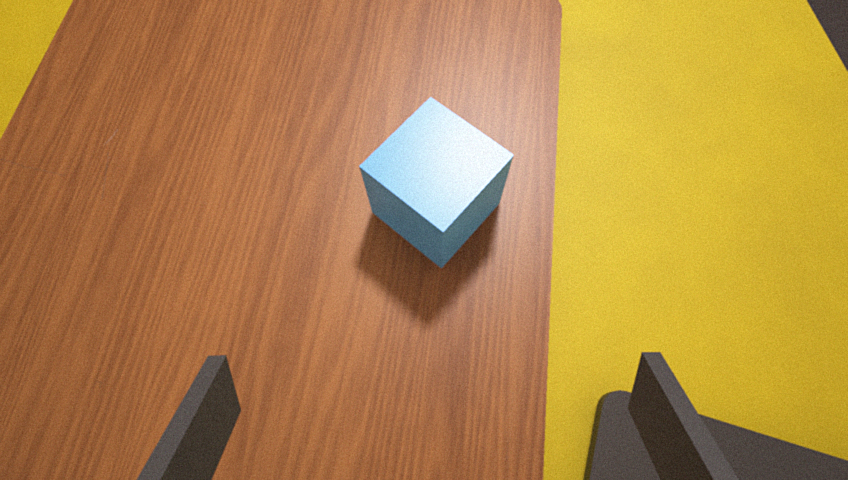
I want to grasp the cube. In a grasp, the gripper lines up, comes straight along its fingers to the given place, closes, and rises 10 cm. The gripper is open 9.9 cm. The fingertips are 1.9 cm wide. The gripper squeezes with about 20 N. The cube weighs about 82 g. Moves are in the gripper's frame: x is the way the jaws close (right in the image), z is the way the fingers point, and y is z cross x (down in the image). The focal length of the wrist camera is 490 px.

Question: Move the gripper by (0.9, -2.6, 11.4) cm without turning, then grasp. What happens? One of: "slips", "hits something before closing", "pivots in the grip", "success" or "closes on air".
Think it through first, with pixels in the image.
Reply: Open fingertips: (336, 142) and (568, 139)
Their height above the table: 4.1 cm
Way in: clear.
The fingers overlap it by 1.8 cm from their tips.
Width at the pads: 6.3 cm
Once gripped, the pads press on it head-on.
Weight: about 82 g
Center of mass: (436, 186)
The pads can hold that.
Answer: success

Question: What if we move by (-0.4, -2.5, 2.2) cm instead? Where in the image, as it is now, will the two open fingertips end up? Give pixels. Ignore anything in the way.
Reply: (230, 252) and (605, 247)

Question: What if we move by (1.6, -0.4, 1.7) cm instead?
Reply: (311, 326) and (672, 323)

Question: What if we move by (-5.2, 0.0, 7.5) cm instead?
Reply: (167, 240) and (424, 238)

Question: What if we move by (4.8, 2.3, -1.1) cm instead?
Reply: (428, 479) and (827, 477)

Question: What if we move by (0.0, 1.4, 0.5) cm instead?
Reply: (251, 406) and (617, 404)

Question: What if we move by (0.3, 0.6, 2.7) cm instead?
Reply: (279, 330) and (606, 327)
